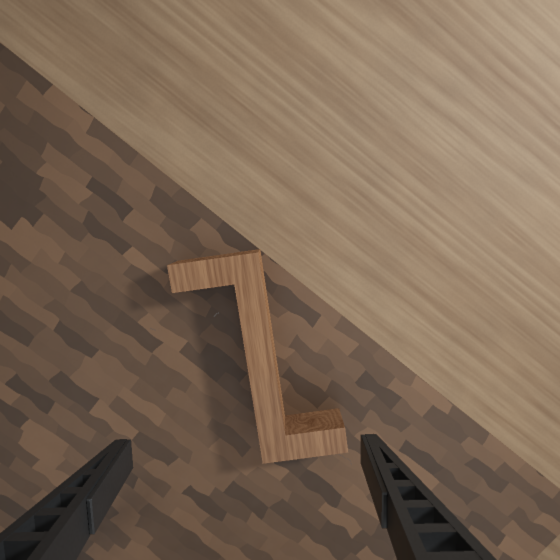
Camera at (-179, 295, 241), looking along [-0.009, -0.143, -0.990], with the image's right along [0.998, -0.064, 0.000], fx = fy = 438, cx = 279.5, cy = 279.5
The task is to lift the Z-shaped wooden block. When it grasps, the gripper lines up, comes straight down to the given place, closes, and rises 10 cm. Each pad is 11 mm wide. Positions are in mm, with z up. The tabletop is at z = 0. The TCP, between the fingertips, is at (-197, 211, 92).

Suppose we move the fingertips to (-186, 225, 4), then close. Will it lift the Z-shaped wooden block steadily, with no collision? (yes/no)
yes

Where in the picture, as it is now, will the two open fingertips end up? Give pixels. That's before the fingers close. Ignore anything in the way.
(201, 344) and (350, 341)

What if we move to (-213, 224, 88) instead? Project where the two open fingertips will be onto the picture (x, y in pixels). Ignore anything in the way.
(89, 419) and (314, 414)

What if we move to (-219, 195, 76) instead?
(95, 472) and (299, 468)

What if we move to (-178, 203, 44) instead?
(207, 413) and (382, 409)

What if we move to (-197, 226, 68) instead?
(147, 389) and (348, 384)
